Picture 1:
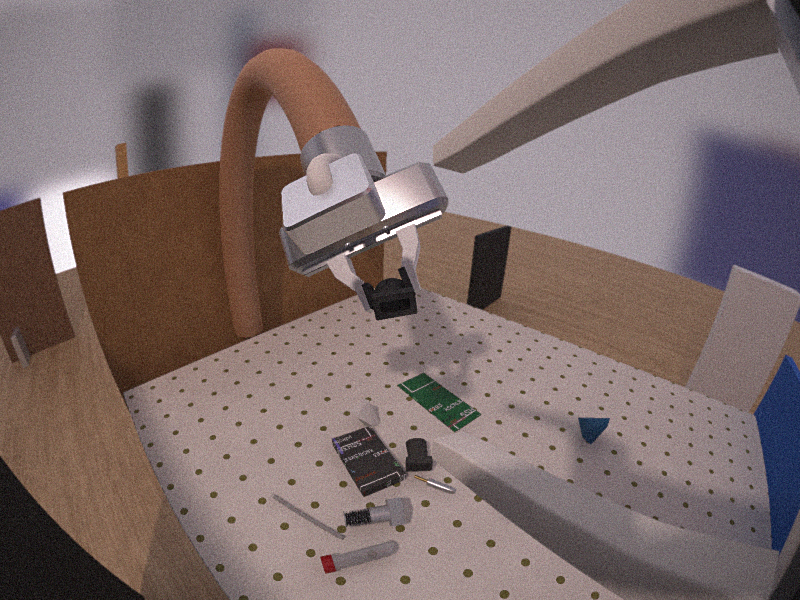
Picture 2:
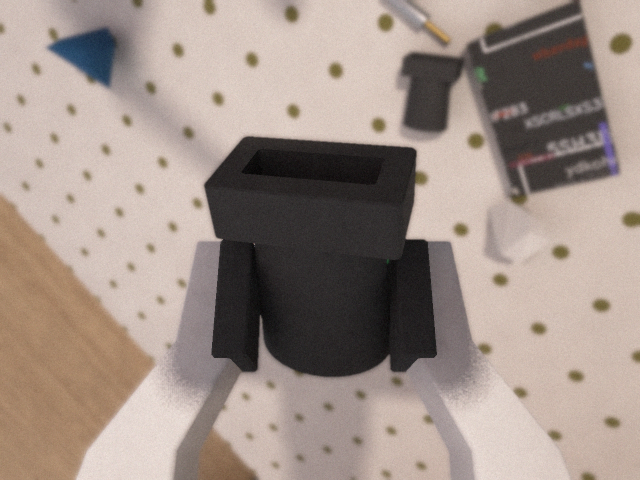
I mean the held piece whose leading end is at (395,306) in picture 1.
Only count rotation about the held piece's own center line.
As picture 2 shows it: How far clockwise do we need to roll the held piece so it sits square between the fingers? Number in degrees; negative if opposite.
-15
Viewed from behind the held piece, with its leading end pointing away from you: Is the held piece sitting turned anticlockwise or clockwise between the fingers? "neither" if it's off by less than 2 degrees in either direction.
anticlockwise
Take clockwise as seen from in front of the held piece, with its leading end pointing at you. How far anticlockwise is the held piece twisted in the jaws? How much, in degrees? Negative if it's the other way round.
-15
